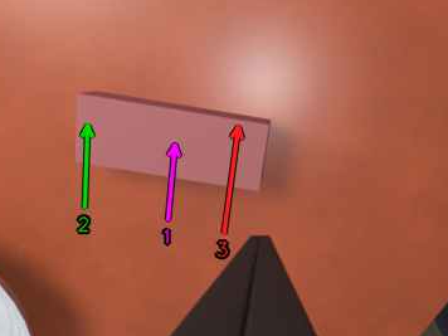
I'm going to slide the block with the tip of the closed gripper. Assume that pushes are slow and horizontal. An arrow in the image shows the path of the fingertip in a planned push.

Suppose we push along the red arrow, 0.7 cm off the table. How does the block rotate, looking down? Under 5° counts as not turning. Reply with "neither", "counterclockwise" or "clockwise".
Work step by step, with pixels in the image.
The push goes from (224, 232) to (238, 127).
In the image, it goes mostly up.
The center of mass is at (176, 140).
The push's line passes right of the center of mass.
Pushing up, right of the center of mass, turns it counterclockwise.
Answer: counterclockwise
